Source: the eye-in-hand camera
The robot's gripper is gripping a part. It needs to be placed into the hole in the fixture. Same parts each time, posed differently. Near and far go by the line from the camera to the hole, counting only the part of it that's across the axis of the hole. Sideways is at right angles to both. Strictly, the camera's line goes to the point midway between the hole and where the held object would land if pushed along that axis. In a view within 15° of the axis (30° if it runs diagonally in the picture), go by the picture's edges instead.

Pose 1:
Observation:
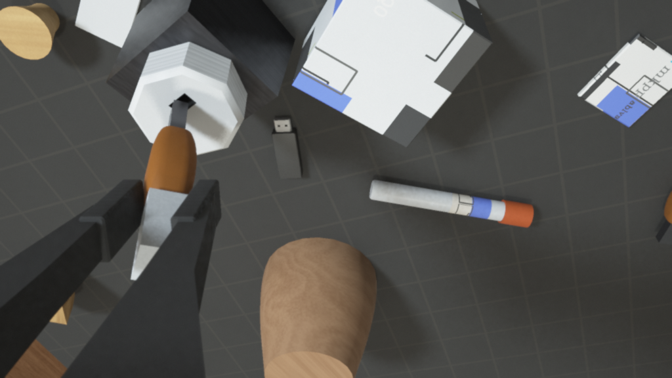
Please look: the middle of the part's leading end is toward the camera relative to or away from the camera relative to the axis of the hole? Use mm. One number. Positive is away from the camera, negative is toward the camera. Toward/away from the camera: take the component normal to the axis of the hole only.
1

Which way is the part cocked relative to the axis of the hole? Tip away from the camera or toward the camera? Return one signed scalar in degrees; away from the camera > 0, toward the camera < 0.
-2

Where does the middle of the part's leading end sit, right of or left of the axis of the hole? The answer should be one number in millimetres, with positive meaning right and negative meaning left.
-1
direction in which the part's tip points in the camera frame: [-0.10, -0.75, 0.65]

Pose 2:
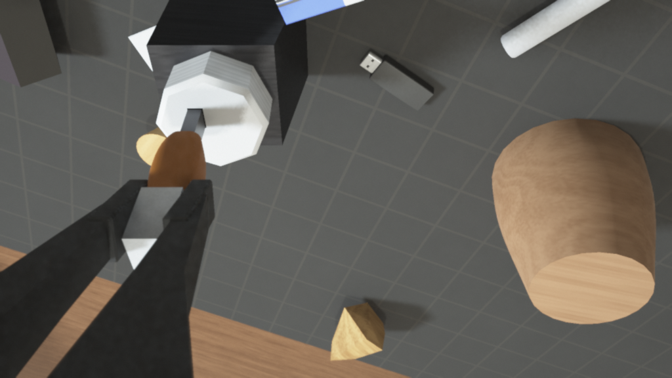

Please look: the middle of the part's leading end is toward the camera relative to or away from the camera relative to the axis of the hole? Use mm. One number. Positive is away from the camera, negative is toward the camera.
0

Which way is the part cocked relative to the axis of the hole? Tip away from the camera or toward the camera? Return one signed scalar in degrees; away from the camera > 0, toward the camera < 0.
0

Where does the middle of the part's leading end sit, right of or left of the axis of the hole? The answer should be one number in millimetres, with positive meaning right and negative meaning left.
0
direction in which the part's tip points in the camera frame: [0.00, -0.68, 0.73]
